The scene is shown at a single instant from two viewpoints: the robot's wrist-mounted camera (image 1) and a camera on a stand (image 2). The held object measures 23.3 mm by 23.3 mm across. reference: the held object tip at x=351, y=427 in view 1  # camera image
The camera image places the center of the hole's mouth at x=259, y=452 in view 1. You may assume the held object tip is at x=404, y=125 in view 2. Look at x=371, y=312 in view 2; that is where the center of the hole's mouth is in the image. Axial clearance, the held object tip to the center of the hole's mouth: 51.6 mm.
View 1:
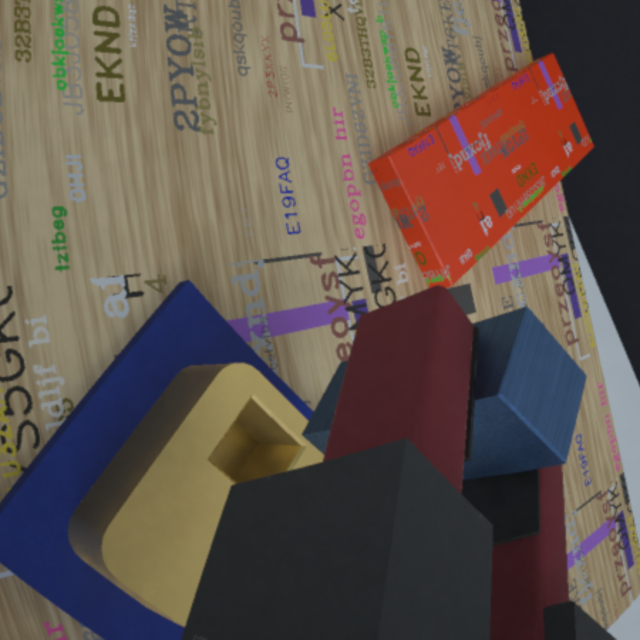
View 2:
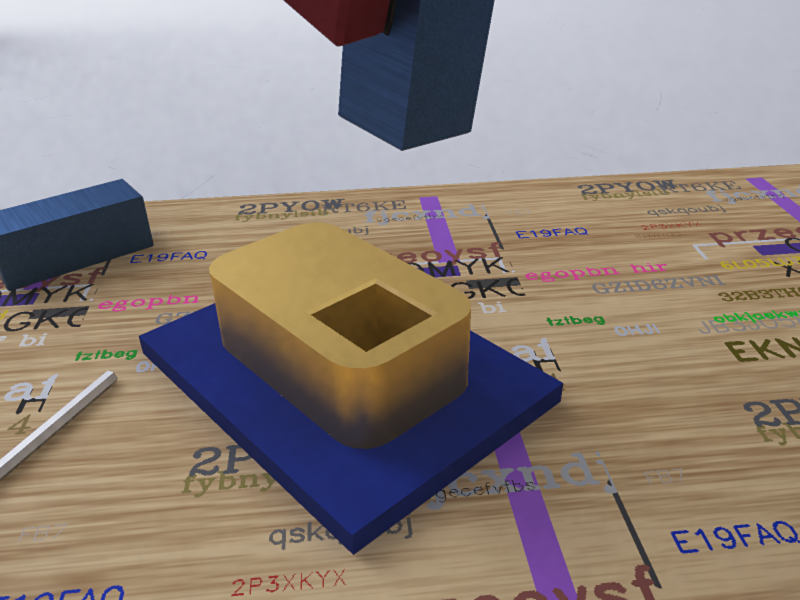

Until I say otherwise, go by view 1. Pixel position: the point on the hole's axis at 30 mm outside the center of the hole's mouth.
x=320, y=458
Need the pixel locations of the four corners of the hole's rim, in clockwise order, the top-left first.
x=253, y=397, x=303, y=446, x=266, y=506, x=211, y=459
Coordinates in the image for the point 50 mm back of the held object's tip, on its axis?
x=513, y=392
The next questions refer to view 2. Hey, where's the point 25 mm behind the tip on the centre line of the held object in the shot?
x=417, y=20
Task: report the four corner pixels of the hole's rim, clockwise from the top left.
x=310, y=311, x=375, y=280, x=432, y=313, x=366, y=349
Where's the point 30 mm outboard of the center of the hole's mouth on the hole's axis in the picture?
x=366, y=214
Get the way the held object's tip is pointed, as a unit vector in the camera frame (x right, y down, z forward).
[-0.11, 0.81, 0.57]
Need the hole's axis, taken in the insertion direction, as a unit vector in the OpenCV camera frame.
[0.02, 0.84, 0.54]
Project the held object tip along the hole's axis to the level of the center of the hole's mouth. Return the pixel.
x=406, y=301
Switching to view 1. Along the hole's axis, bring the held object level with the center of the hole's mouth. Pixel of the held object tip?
x=240, y=423
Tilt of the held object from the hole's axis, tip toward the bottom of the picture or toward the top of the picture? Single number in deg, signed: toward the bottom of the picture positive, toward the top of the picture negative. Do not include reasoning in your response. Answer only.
8
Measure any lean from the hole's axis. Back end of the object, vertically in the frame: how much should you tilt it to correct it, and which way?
8°, down
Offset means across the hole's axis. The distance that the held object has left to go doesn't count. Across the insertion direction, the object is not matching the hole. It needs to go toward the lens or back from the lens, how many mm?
Back from the lens, 7.3 mm.
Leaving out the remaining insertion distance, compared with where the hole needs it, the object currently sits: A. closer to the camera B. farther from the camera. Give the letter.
A
